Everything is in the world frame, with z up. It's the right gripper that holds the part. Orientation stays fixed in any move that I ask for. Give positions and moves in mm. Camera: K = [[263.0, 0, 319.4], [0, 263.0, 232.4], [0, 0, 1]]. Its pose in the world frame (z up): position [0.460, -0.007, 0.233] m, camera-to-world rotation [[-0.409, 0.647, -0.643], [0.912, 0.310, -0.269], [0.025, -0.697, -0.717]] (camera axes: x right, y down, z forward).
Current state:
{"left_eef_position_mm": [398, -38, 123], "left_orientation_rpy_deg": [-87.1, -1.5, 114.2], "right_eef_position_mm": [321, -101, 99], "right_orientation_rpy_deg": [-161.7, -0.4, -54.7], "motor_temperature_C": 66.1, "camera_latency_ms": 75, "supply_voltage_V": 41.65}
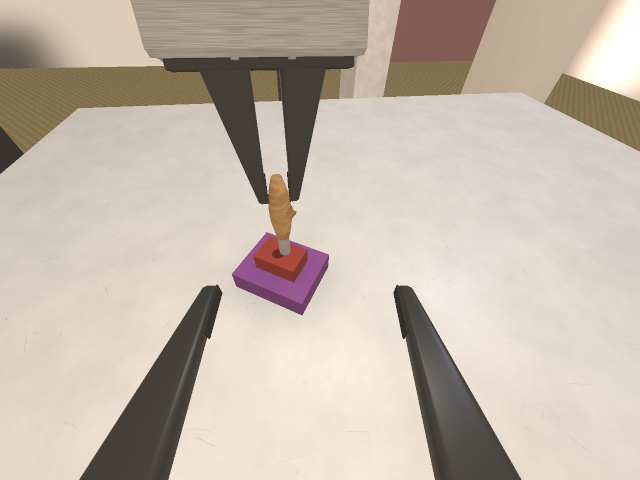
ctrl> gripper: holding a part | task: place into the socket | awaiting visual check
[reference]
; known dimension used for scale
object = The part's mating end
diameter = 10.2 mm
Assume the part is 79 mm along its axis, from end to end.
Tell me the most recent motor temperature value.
66.1 C
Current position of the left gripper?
[398, -38, 123]
